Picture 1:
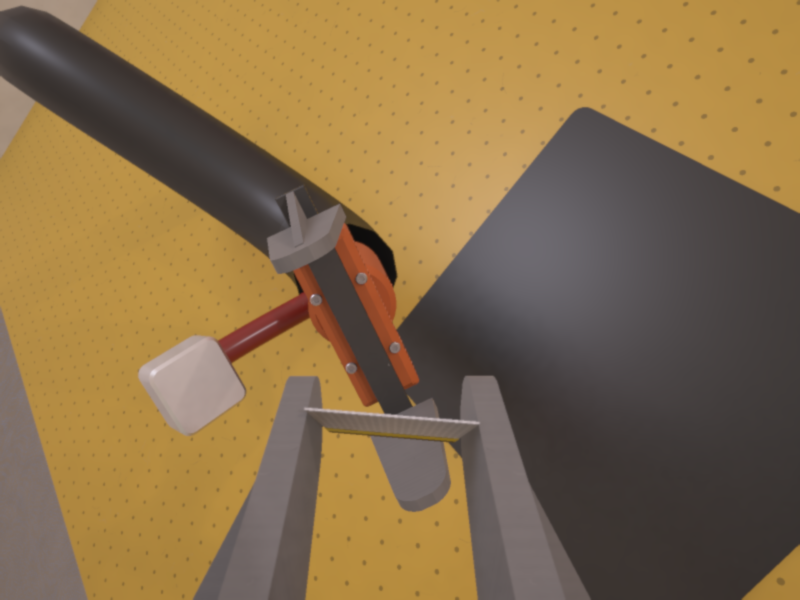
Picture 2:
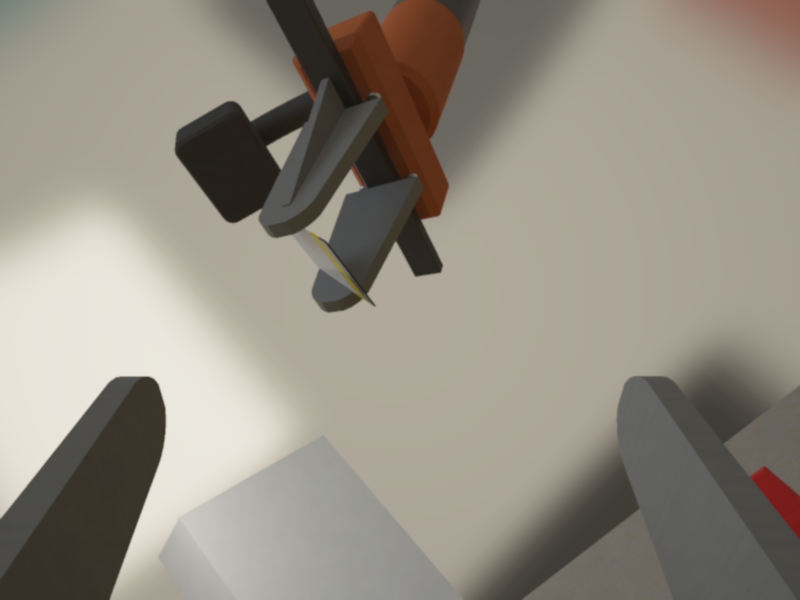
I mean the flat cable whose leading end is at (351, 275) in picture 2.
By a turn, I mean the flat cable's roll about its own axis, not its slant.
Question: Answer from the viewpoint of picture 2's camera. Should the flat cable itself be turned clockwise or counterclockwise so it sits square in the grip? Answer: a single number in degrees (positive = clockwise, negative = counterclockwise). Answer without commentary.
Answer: 5
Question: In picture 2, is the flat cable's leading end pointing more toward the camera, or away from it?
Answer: Toward
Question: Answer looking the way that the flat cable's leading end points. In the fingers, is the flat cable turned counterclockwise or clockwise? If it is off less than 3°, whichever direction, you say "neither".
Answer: Clockwise
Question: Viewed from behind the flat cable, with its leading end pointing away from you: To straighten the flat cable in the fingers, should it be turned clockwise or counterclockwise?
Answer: Counterclockwise
